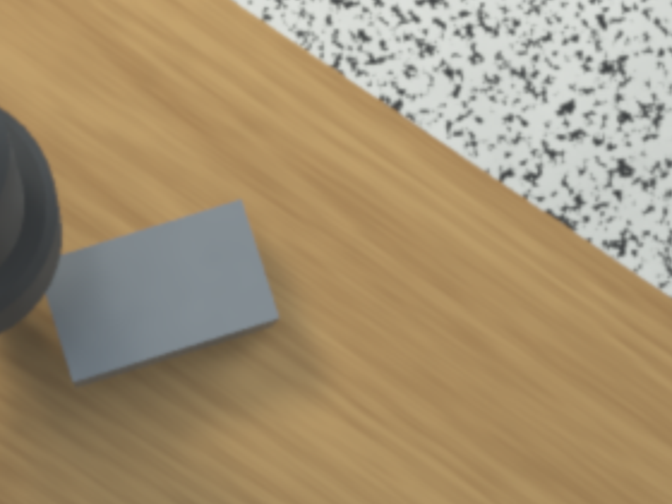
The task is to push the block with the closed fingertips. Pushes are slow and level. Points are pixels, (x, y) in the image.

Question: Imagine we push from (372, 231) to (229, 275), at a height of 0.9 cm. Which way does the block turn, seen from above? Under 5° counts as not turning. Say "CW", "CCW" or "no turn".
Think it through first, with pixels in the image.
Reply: In the image, it goes mostly left.
The center of mass is at (156, 295).
The push's line passes through the center of mass.
Pushing left, through the center of mass, slides it with almost no turn.
Answer: no turn
